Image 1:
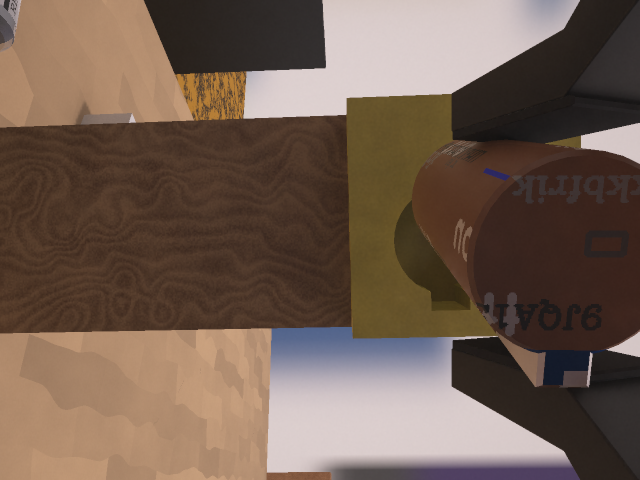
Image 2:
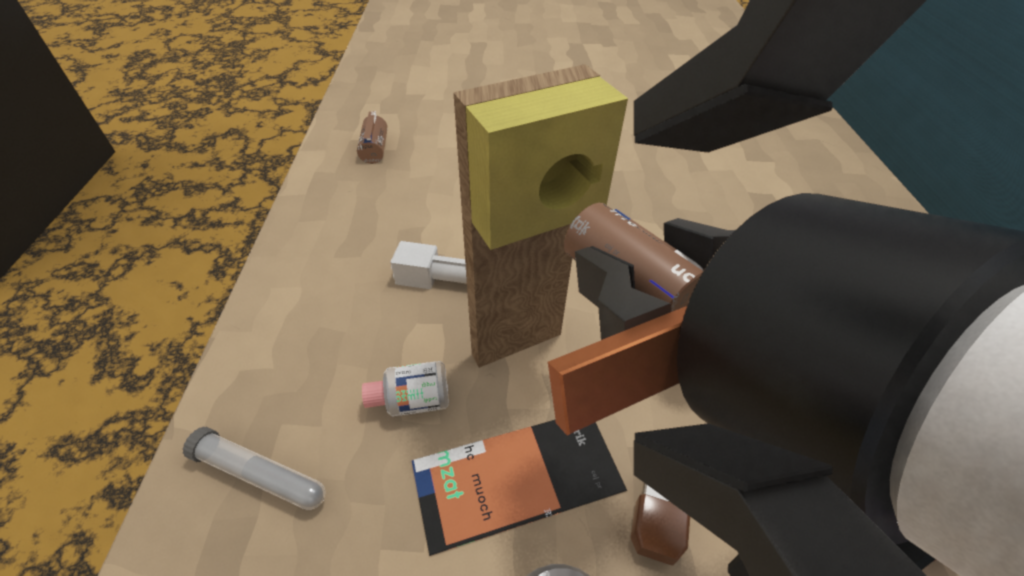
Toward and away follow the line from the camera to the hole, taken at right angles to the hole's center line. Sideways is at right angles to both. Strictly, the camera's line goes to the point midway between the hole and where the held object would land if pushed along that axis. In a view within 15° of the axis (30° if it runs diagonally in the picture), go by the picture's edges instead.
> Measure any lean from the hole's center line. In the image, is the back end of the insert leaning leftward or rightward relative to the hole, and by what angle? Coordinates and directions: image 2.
Rightward, 10.0°
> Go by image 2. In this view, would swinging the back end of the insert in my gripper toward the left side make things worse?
No
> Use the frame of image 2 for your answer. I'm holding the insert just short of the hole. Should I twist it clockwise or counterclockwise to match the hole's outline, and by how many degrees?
Counterclockwise, 1.5 degrees.
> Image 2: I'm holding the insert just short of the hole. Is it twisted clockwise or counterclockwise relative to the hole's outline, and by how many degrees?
Clockwise, 1.5 degrees.
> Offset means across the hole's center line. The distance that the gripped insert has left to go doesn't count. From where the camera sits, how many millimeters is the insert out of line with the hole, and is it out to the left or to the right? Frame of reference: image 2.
7 mm, to the left
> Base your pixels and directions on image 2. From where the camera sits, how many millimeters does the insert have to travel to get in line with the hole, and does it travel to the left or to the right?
7 mm, to the right
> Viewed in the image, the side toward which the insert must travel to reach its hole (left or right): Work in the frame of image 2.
Right
